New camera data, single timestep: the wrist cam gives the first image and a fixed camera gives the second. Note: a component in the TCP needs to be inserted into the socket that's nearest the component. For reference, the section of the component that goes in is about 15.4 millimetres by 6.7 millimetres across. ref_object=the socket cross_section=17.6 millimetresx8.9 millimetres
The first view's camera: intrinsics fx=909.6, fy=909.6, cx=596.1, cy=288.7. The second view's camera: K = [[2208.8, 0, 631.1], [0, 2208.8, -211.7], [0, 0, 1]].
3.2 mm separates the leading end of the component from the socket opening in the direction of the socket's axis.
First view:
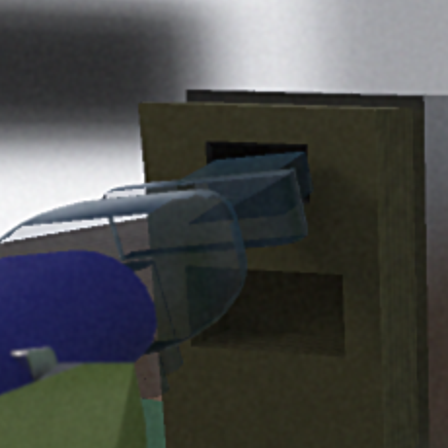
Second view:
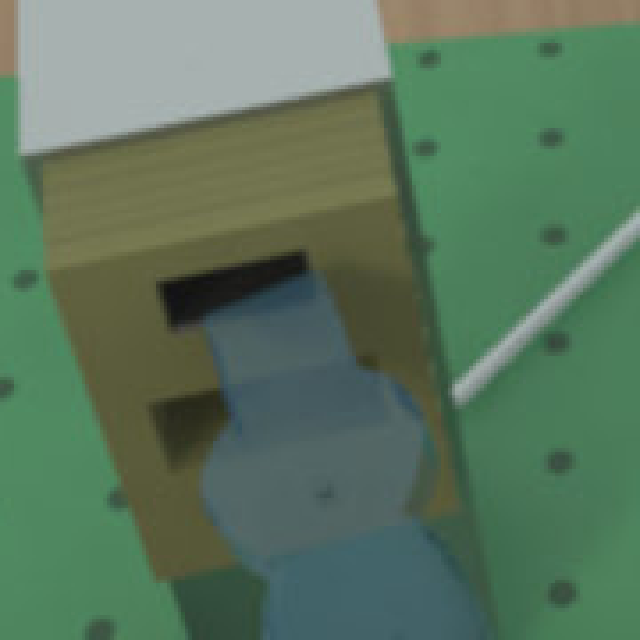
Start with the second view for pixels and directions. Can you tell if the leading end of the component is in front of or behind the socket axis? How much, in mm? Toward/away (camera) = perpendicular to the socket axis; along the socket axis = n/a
0.4 mm in front
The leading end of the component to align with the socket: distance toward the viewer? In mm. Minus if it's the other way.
-0.4
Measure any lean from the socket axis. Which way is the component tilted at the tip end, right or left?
Left
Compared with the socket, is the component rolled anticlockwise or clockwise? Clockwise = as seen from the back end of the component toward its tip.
anticlockwise
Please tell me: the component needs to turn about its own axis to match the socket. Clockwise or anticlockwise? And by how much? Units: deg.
6° clockwise
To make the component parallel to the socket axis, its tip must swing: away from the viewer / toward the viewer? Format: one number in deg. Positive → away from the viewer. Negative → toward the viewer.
7
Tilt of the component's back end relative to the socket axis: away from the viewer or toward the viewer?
away
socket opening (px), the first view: [257, 172]
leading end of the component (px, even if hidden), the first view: [266, 174]
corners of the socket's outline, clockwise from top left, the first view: [208, 144], [303, 148], [306, 199], [212, 195]
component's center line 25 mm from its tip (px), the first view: [206, 214]
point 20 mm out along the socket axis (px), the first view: [190, 183]
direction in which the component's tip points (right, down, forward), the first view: [0.00, -0.35, 0.94]
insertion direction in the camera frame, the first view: [0.15, -0.21, 0.97]
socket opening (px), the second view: [238, 292]
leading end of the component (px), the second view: [267, 305]
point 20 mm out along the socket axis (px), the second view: [252, 420]
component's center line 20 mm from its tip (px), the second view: [311, 441]
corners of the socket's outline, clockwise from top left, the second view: [161, 284], [301, 253], [312, 299], [175, 330]
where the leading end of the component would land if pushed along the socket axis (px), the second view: [264, 286]
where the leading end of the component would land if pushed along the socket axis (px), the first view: [275, 172]
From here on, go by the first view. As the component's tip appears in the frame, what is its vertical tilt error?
Tip tilted up
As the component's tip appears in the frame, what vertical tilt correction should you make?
Tip tilted down
